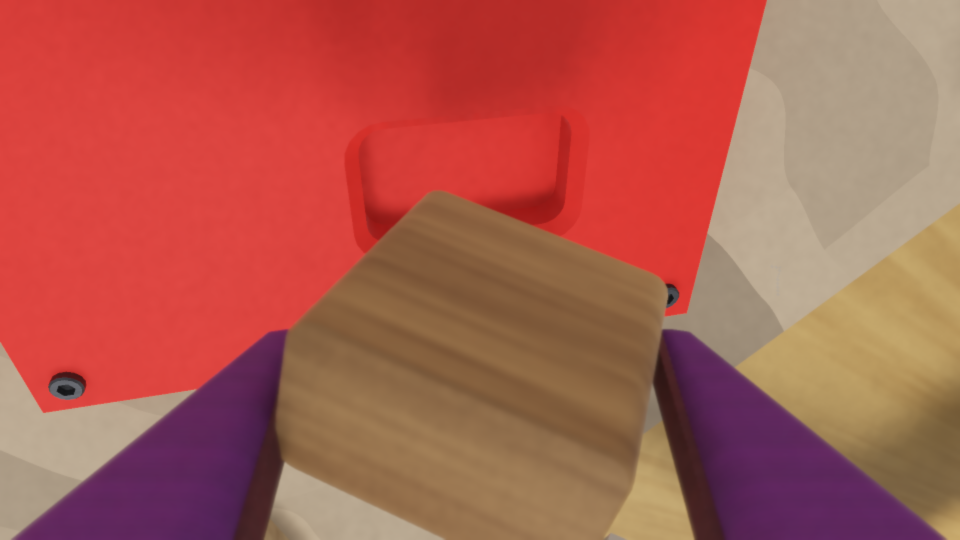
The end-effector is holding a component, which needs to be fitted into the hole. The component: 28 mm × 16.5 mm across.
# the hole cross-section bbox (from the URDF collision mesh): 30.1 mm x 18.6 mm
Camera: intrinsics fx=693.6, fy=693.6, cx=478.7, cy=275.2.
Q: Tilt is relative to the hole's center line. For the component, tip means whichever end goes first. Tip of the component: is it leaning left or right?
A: Right.
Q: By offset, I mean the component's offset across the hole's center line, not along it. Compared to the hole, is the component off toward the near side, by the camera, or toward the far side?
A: Toward the near side, 1.9 mm.
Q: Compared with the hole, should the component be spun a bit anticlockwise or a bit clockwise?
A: anticlockwise
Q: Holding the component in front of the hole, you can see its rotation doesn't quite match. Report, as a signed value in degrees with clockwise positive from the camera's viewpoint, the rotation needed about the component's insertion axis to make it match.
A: -15 degrees
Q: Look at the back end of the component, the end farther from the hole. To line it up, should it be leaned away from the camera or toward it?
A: Away
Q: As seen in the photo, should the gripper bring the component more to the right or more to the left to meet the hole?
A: It should bring it more to the left.
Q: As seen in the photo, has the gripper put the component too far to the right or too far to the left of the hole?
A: It has put it too far to the right.
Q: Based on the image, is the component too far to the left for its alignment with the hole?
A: No
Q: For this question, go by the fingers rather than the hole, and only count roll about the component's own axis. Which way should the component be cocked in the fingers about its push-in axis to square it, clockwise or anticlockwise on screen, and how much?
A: anticlockwise, 15°
